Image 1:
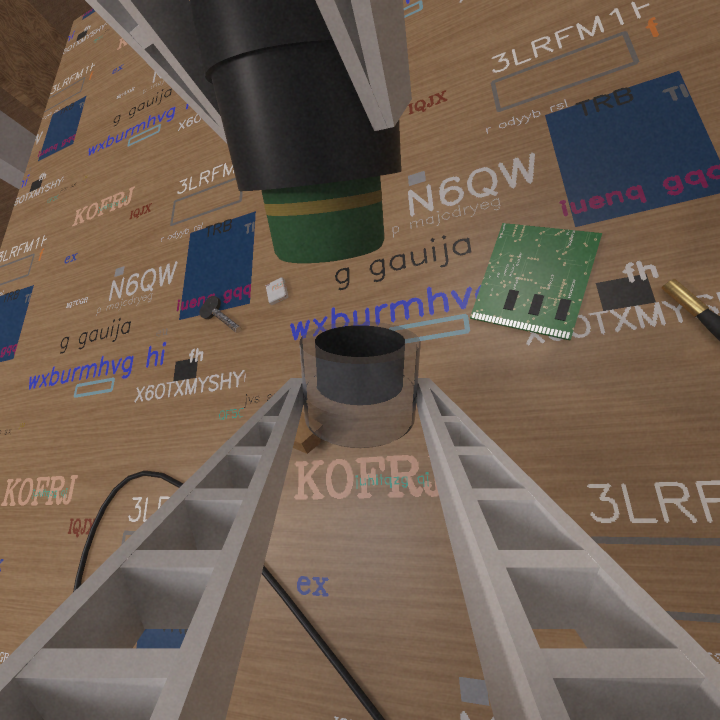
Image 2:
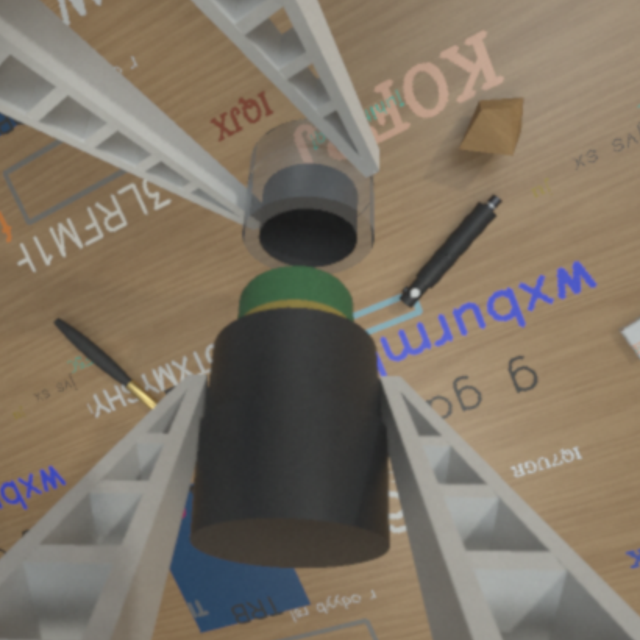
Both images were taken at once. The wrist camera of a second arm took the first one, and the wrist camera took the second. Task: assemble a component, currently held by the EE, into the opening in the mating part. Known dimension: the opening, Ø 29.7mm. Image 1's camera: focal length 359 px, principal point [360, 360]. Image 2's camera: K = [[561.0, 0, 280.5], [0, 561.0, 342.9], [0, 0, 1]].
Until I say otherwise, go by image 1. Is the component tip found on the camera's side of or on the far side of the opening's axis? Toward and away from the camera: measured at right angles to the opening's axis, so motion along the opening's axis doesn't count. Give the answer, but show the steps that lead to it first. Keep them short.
Image 1: tip at [330, 249], opening at [360, 339]
Image 2: tip at [296, 301], opening at [307, 240]
Let g be the gap along the axis, d the offset away from image 1's camera, and s the offset to the right in image 1
s ≈ -8.3 mm
In image 1 it looks 23.5 mm out along the axis: 0.94 g + 0.35 d + 0.01 s = 23.5
In image 2 it looks -2.2 mm across the axis (right is positive): 0.65 d - 0.76 s = -2.2
Solving: g = 30.0 mm, d = -13.1 mm
Final answer: camera's side

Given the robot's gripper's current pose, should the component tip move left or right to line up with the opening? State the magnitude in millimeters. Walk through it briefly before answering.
Tip at [330, 249], opening at [360, 339]
Gap along the axis ≈ 30.0 mm
Pushed straight in, it lands at [333, 355]
Its miss has a component of 26.5 px left
Scale that way ≈ 3.2 px/mm
Offset = 26.5 / 3.2 = 8.3 mm
Final answer: right, 8.3 mm

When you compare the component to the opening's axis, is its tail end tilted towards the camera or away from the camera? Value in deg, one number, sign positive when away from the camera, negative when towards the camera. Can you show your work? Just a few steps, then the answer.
If it were straight, the component would be seen about 83° from end-on
It's seen about 79° from end-on
Its tail end leans 83 - 79 = 4° towards the camera, so its tip points away from the camera
Final answer: -4

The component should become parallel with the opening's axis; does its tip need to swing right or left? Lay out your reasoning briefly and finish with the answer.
Tip at [330, 249]
30 mm back along its center line: [311, 111]
If it were straight, that would be at [326, 113]
The difference has a component of 14.5 px left
At about 4.45 px/mm, that's 14.5 / 4.45 = 3.3 mm
Its tail end leans asin(3.3 / 30) = 6° that way, so its tip points right
Final answer: left
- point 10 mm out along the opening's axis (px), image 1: [360, 309]
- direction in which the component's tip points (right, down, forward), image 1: [0.10, 0.87, 0.48]
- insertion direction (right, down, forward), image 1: [0.00, 0.92, 0.40]
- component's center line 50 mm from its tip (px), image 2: [290, 497]
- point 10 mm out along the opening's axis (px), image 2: [306, 268]
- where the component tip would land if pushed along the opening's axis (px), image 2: [301, 206]
